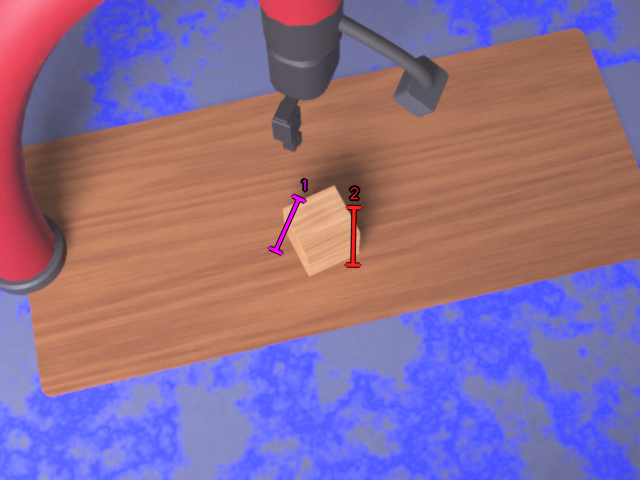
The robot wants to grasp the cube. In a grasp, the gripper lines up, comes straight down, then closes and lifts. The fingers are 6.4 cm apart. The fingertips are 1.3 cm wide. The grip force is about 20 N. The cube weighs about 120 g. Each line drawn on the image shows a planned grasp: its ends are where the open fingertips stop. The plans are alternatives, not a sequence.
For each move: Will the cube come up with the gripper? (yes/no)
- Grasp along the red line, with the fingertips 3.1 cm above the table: no
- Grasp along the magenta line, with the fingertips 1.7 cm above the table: no
